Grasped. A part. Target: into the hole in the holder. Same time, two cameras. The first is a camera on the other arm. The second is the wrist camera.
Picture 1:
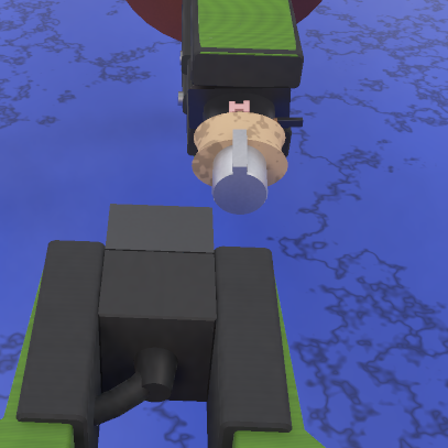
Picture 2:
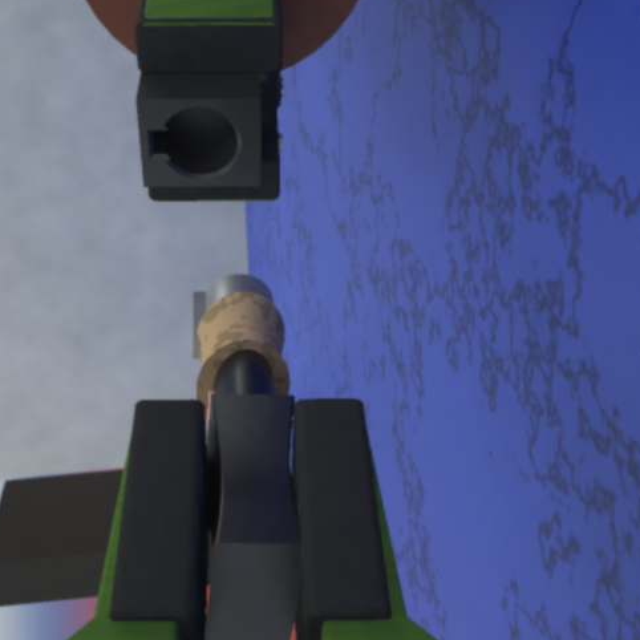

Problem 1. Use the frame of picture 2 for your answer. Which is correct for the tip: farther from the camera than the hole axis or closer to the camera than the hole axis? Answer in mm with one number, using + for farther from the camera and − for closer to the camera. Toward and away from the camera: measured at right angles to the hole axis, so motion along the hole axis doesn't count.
17
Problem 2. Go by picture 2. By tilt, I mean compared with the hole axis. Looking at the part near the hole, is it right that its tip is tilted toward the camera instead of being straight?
Yes
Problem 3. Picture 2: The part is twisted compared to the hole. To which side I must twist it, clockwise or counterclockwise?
Counterclockwise
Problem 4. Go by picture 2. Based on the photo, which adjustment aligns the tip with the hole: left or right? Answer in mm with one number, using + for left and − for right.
8
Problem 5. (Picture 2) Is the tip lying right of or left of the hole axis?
right
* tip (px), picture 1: [239, 194]
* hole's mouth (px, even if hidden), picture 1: [159, 249]
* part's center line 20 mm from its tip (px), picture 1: [239, 141]
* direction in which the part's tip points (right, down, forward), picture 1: [-0.09, 0.61, -0.79]
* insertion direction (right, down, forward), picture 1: [-0.04, 0.64, -0.77]
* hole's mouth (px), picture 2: [200, 144]
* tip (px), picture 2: [238, 298]
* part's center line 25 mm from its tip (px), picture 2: [244, 406]
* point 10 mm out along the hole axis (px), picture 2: [198, 173]
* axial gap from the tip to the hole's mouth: 24 mm
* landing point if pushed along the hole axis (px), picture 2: [238, 220]
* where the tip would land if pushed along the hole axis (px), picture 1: [246, 277]
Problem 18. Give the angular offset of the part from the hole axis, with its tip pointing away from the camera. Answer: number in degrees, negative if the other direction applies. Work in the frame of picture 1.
-2
